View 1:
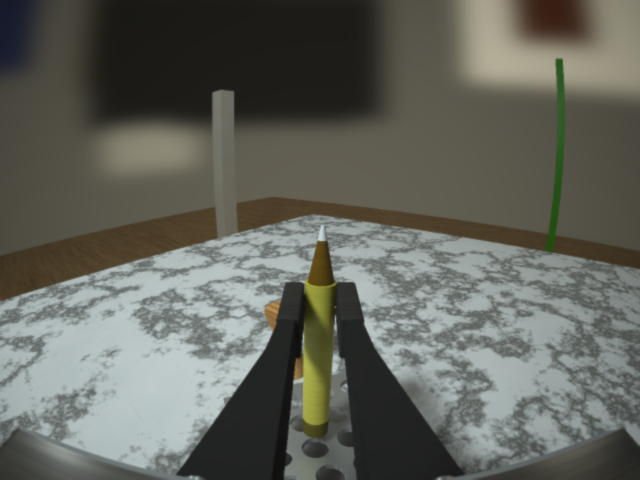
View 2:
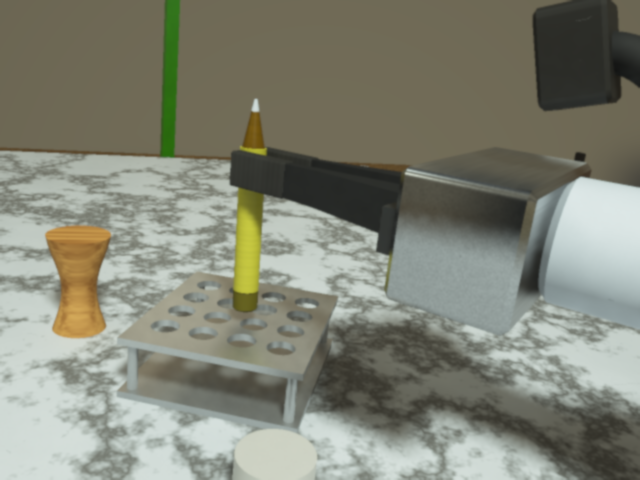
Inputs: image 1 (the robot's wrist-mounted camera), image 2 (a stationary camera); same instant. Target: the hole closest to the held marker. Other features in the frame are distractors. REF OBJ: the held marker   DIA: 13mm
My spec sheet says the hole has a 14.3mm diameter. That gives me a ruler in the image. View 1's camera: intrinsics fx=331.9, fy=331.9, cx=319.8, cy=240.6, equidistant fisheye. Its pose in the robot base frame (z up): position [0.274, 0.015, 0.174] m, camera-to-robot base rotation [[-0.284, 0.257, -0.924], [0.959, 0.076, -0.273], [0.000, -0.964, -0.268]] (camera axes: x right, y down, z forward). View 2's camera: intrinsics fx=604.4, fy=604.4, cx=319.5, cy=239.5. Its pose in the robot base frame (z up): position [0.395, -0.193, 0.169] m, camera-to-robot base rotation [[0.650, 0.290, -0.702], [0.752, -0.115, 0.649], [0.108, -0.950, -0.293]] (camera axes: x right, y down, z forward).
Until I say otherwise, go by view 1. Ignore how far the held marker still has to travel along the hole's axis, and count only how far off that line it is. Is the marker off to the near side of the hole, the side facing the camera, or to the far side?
far
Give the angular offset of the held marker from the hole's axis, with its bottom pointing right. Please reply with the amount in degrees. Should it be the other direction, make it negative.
-2.0
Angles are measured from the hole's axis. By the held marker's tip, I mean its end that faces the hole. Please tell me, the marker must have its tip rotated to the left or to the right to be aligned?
To the right.
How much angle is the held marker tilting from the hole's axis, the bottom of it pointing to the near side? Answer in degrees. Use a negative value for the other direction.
3.1
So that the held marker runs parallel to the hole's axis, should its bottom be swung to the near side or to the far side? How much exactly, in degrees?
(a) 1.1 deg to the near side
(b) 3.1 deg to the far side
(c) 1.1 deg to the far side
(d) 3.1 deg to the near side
b
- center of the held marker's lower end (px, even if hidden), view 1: (315, 430)
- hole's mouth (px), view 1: (315, 447)
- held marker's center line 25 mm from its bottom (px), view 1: (316, 395)
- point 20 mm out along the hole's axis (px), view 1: (315, 422)
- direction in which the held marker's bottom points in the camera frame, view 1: [-0.03, 0.98, 0.21]
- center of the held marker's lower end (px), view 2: (244, 308)
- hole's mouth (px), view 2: (253, 324)
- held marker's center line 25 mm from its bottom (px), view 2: (247, 262)
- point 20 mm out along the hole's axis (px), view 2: (256, 288)
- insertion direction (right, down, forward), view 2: [-0.11, 0.95, 0.29]
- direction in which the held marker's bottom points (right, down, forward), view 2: [-0.08, 0.97, 0.24]
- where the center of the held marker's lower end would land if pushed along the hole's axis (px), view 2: (243, 320)
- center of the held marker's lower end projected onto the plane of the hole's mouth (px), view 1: (315, 438)
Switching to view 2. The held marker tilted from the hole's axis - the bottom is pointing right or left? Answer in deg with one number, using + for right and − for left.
1.3
